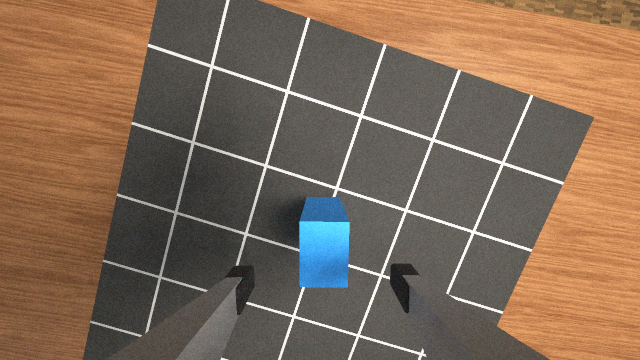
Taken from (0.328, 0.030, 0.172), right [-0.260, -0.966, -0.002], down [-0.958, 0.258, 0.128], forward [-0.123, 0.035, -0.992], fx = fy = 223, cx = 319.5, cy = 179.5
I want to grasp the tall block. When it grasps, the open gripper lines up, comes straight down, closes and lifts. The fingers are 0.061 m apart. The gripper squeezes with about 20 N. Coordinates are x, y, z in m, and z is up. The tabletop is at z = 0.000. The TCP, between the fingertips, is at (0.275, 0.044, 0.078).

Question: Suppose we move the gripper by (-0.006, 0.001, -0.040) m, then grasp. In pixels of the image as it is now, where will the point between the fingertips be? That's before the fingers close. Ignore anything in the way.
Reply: (321, 249)

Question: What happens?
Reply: It's held firmly, and lifts cleanly.

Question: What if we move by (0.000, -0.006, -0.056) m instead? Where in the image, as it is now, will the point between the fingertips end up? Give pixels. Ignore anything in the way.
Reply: (330, 228)

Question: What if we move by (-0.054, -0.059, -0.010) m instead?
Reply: (459, 331)

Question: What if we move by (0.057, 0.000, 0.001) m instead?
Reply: (286, 153)

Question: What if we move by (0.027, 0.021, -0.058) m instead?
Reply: (282, 201)

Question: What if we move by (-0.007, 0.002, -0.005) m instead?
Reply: (321, 283)

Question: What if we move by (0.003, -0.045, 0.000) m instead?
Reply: (418, 243)
